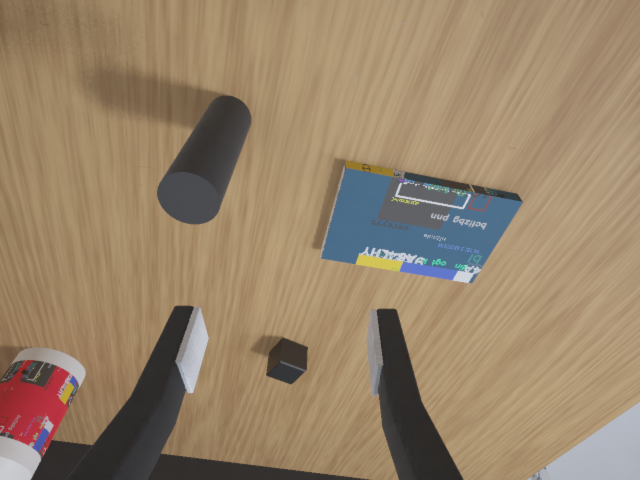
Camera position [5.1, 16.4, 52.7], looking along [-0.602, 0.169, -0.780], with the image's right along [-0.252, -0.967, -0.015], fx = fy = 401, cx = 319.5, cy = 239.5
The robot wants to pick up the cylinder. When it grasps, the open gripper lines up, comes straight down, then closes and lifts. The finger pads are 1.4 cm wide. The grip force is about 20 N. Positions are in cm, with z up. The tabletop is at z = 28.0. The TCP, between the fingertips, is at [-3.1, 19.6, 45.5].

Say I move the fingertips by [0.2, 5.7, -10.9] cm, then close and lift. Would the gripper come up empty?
No.

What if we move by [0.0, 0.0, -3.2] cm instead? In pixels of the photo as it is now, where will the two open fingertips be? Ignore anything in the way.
[227, 247] and [360, 249]

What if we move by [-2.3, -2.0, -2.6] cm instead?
[303, 298] and [432, 300]

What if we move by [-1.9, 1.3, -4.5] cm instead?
[220, 269] and [334, 271]

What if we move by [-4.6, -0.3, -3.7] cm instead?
[280, 321] and [388, 323]

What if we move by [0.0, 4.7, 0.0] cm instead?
[57, 347] and [209, 349]

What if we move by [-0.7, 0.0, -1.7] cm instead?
[226, 295] and [368, 297]

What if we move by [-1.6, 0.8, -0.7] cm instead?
[209, 340] and [351, 342]
